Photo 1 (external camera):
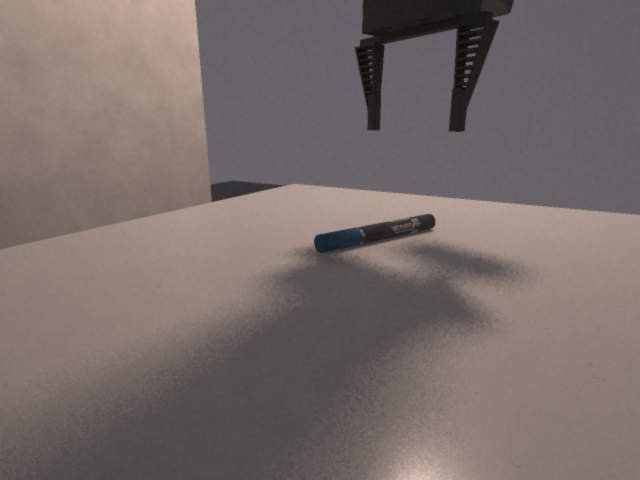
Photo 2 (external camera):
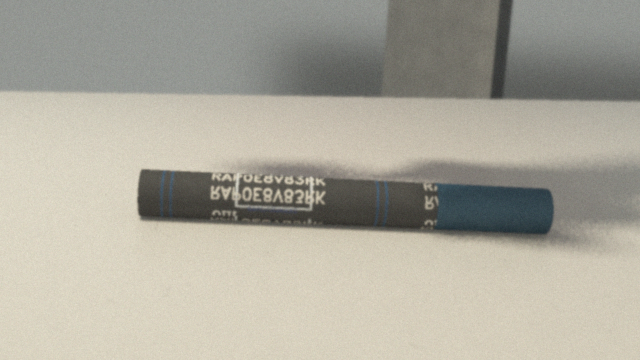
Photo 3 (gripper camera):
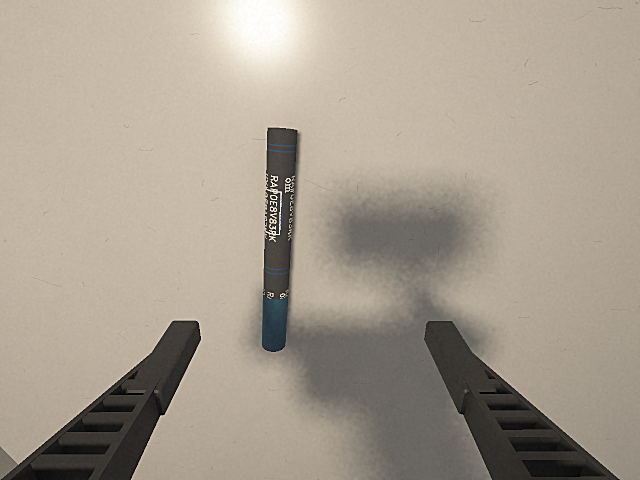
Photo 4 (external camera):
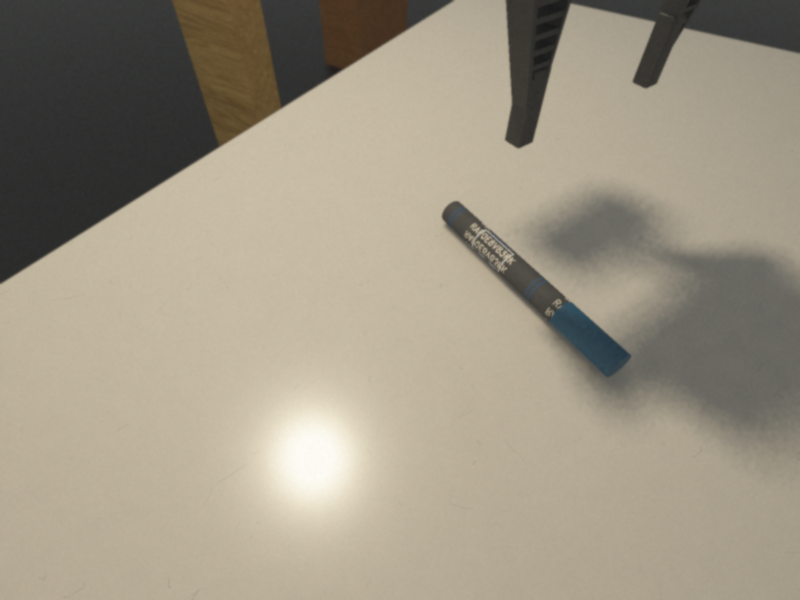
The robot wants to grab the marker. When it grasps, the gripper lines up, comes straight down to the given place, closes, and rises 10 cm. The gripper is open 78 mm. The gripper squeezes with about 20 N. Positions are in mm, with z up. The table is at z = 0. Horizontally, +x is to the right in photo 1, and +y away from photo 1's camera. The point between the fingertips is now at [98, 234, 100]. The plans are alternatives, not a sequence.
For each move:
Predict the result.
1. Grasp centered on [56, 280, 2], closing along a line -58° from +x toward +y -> A finger hits the marker on the way in.
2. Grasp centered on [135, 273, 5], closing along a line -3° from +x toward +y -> It slips out as the fingers close.
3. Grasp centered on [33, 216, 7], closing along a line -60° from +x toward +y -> It's held firmly, and lifts cleanly.
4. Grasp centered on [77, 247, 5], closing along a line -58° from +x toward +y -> It's held firmly, and lifts cleanly.
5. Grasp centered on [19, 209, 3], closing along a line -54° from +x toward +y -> It's held firmly, and lifts cleanly.
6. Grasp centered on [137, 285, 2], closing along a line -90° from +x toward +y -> A finger catches its edge, and pushes it aside.
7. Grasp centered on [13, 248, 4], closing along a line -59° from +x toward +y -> A finger hits the marker on the way in.
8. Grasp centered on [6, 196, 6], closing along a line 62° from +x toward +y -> A finger catches its edge, and pushes it aside.
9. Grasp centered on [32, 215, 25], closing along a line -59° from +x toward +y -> The fingers miss it, and close on air.
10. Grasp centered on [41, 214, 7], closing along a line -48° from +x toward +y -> It's held firmly, and lifts cleanly.
